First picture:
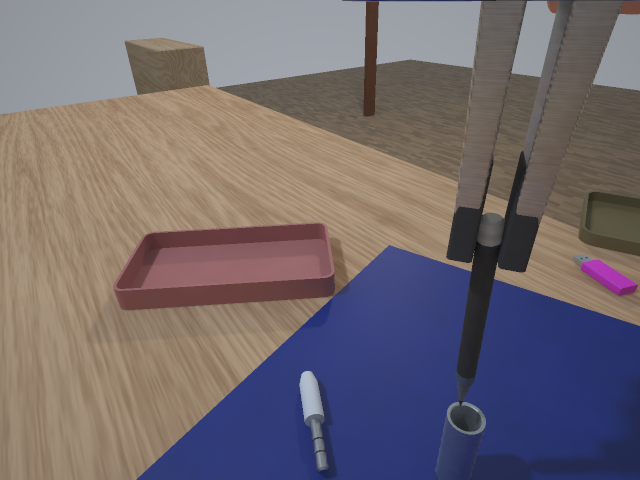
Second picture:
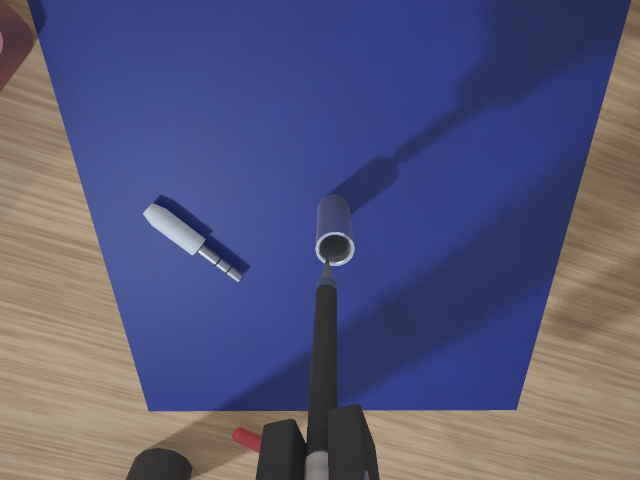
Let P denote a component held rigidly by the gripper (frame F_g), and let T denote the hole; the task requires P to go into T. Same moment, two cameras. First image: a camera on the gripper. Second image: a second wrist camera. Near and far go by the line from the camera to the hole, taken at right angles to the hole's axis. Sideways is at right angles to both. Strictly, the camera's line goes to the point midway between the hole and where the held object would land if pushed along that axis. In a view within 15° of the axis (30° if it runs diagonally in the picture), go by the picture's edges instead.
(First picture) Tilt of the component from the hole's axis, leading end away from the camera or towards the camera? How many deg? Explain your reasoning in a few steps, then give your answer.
If it were straight, the component would be seen about 40° from end-on
It's seen about 37° from end-on
Its back end leans 40 - 37 = 3° towards the camera, so its leading end points away from the camera
Final answer: away, 3°
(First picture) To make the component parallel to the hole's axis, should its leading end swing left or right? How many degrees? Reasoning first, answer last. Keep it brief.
Leading end at [460, 405]
50 mm back along its center line: [474, 325]
If it were straight, that would be at [478, 322]
The difference has a component of 3.9 px left
At about 2.78 px/mm, that's 3.9 / 2.78 = 1.4 mm
Its back end leans asin(1.4 / 50) = 2° that way, so its leading end points right
Final answer: left, 2°
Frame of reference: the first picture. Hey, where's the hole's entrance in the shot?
[466, 417]
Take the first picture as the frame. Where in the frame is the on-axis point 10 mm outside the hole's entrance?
[469, 403]
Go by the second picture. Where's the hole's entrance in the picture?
[335, 249]
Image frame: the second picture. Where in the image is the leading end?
[327, 259]
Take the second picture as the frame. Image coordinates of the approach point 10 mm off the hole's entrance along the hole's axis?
[335, 260]
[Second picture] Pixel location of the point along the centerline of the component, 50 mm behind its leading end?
[324, 343]
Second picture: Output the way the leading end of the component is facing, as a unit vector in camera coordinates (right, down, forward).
[0.03, -0.50, 0.87]
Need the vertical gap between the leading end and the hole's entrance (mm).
7.2 mm
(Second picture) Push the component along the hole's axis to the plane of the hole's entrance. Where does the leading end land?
[327, 251]
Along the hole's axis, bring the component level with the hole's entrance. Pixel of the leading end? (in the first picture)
[458, 415]
